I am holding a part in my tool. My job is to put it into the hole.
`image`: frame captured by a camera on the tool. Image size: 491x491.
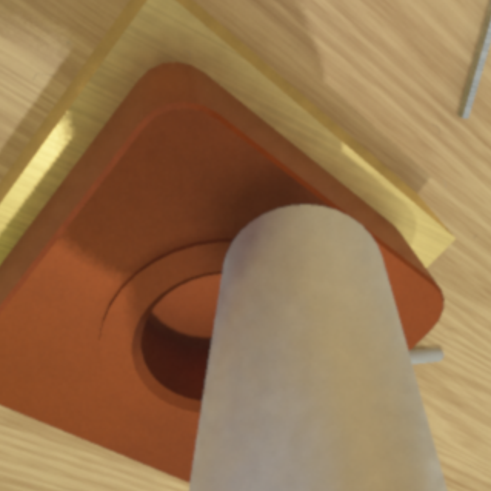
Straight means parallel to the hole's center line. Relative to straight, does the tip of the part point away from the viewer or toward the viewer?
away

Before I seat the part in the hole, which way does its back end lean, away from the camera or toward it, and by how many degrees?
Toward the camera, by 4 degrees.

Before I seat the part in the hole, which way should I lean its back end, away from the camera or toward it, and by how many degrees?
Away from the camera, by 4 degrees.

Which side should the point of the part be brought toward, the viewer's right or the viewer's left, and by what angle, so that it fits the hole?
The viewer's left, 10°

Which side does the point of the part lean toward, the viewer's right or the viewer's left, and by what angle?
The viewer's right, 10°

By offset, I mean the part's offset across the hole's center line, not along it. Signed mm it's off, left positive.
-20 mm

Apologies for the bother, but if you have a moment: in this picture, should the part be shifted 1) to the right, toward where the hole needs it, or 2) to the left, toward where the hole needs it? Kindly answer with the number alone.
2

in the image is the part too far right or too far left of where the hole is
too far right

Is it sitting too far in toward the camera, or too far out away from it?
Too far in toward the camera

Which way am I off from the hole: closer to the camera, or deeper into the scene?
Closer to the camera.

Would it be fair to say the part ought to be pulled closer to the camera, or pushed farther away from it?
pushed
